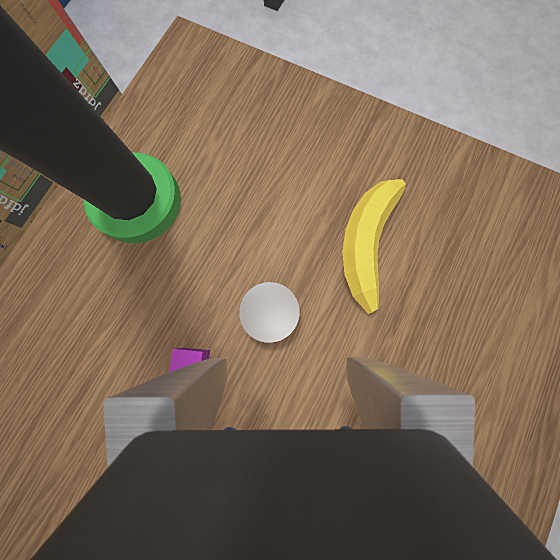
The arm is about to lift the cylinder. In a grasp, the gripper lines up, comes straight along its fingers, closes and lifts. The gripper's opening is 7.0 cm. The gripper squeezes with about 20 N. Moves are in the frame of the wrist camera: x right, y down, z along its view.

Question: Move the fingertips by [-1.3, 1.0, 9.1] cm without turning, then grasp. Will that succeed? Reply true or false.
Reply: false

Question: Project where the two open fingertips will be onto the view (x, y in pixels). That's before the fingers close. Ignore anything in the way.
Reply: [231, 349] and [308, 348]

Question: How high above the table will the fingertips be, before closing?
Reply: 0.8 cm

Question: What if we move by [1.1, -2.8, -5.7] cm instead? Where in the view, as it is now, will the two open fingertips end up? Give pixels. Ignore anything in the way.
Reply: [228, 343] and [410, 341]

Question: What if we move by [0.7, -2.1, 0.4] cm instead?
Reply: [239, 332] and [356, 330]
